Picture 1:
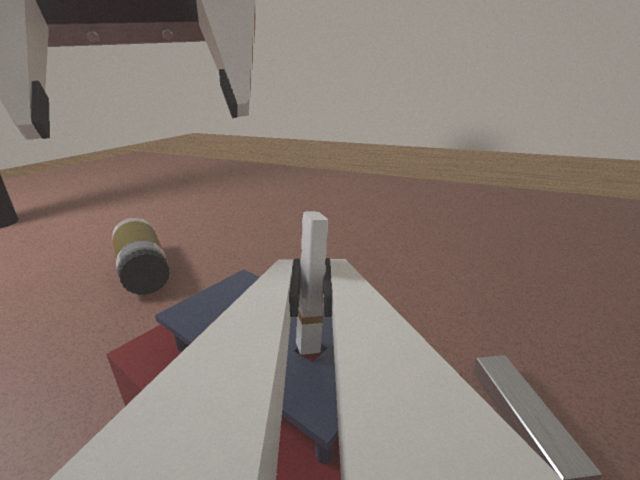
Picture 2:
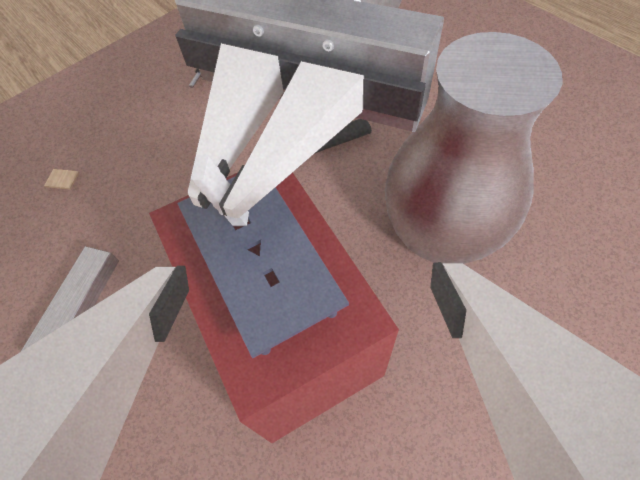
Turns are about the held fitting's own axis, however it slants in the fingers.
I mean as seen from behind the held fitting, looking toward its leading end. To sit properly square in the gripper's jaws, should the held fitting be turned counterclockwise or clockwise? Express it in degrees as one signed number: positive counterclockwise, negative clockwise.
-15.7

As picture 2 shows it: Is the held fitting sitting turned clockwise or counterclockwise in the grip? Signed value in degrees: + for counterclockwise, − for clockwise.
15.7

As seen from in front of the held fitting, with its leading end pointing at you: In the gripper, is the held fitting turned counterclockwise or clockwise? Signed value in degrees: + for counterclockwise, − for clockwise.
-15.7
